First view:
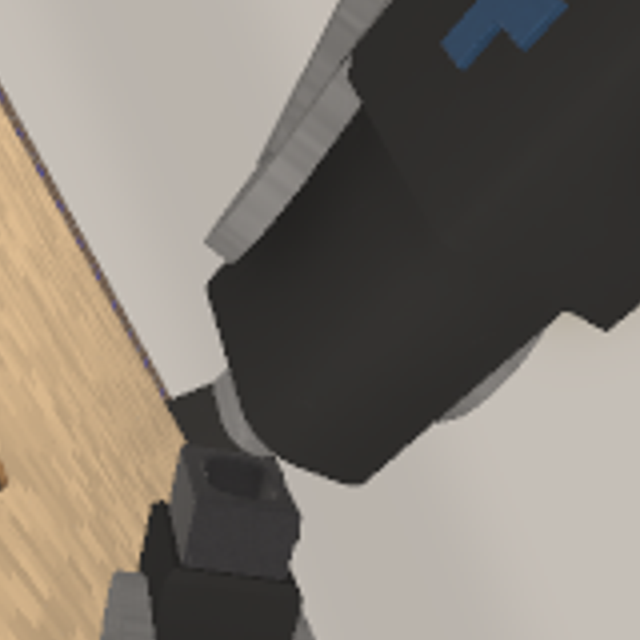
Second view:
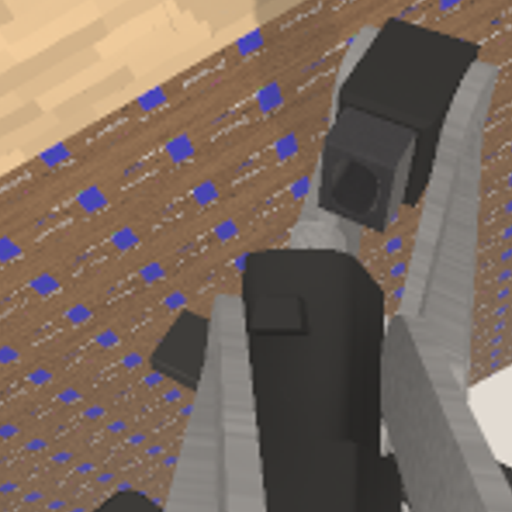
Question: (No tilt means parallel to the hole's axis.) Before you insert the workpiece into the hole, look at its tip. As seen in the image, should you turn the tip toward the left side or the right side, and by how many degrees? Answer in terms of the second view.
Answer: The right side, 28 degrees

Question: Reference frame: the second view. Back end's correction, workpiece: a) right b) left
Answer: b

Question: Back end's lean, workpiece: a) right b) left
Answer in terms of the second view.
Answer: a

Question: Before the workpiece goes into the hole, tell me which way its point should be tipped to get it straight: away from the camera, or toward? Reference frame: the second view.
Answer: Away

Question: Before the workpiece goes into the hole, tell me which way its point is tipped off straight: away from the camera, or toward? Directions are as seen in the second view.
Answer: Toward

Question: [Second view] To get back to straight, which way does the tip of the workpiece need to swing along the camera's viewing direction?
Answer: Away from the camera

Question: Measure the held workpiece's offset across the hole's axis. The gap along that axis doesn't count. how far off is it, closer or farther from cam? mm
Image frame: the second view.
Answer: farther, 2.6 mm

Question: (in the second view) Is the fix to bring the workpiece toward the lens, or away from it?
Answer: Toward the lens, 2.6 mm.

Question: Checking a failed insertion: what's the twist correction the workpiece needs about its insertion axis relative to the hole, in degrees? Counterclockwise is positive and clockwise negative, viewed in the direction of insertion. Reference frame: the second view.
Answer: -15°

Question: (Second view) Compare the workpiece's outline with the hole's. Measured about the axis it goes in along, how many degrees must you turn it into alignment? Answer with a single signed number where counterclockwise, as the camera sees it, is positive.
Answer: -15 degrees

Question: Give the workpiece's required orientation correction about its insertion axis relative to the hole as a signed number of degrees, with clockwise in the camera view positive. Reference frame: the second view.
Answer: 15°

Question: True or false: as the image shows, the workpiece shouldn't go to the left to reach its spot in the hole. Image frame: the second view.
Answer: True

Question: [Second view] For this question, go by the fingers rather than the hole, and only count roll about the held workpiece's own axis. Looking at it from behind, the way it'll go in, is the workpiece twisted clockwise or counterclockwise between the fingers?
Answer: counterclockwise

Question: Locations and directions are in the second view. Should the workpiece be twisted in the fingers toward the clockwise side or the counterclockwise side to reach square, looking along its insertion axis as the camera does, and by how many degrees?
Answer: the clockwise side, 28 degrees

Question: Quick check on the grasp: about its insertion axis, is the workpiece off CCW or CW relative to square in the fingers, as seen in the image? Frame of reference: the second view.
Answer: CCW
